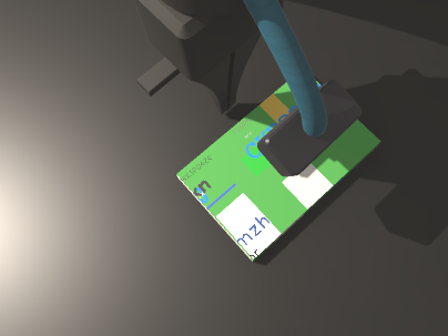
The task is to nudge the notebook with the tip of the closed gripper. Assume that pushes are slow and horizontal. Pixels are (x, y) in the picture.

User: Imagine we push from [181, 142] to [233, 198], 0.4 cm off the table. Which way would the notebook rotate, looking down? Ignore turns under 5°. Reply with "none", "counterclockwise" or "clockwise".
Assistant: counterclockwise
